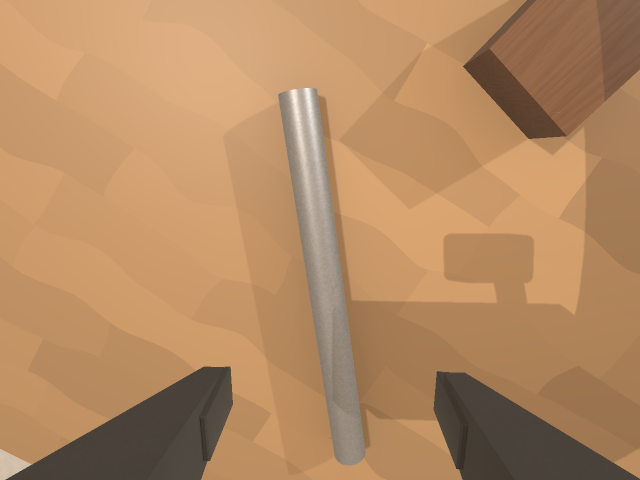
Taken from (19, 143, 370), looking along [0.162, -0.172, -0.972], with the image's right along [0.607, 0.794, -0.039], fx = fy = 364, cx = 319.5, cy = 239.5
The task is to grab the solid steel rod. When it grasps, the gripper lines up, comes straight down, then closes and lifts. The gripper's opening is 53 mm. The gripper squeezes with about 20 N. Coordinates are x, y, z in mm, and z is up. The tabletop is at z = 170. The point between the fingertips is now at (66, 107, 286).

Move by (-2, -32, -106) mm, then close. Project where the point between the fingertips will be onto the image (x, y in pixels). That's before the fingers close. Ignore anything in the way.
(285, 295)

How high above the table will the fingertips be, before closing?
10 mm

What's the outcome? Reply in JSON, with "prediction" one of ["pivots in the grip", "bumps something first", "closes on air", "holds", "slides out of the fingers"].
{"prediction": "bumps something first"}

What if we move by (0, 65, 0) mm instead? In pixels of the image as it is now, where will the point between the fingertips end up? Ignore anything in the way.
(556, 243)

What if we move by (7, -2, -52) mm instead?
(340, 323)
